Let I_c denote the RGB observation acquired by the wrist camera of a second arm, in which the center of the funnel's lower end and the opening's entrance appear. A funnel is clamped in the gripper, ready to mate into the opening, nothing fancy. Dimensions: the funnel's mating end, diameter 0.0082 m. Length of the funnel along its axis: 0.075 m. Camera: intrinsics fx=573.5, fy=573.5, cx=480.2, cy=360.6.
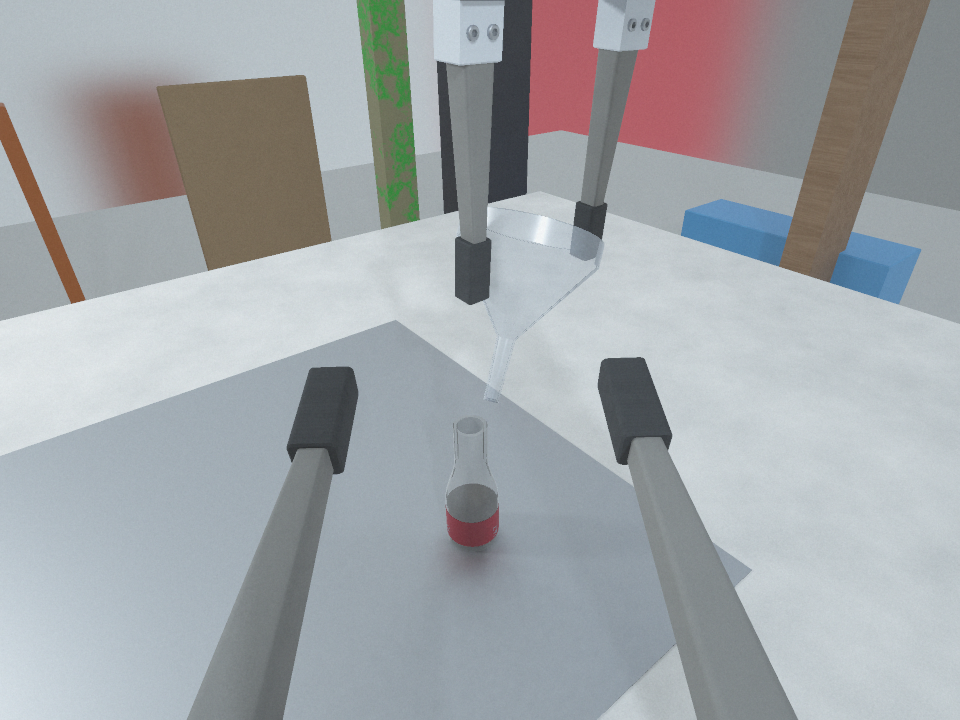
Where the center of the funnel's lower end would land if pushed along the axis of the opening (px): [491, 441]
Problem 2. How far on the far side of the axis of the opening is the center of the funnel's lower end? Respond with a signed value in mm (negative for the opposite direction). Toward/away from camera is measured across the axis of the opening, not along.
-12.1
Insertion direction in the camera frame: [0.01, 0.85, 0.53]
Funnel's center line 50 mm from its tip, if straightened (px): [490, 295]
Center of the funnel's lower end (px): [490, 400]
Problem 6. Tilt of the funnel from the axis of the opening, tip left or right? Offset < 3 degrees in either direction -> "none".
Left
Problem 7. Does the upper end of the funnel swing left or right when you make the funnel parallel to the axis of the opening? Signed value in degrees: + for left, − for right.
15
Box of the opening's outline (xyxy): [456, 417, 483, 434]
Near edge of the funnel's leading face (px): [492, 402]
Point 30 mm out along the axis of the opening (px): [468, 371]
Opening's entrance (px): [470, 425]
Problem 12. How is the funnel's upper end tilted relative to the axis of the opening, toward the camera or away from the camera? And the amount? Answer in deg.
Away, 29 degrees
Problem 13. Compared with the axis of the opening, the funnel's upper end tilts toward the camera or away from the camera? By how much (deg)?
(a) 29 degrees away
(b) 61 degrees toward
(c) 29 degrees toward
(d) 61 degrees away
a
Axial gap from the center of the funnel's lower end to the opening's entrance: 22.8 mm
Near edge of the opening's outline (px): [469, 434]
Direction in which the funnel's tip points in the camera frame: [-0.23, 0.97, 0.05]
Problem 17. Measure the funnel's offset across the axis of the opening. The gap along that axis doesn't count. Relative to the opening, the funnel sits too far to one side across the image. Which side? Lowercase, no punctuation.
right
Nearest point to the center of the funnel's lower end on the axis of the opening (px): [468, 385]
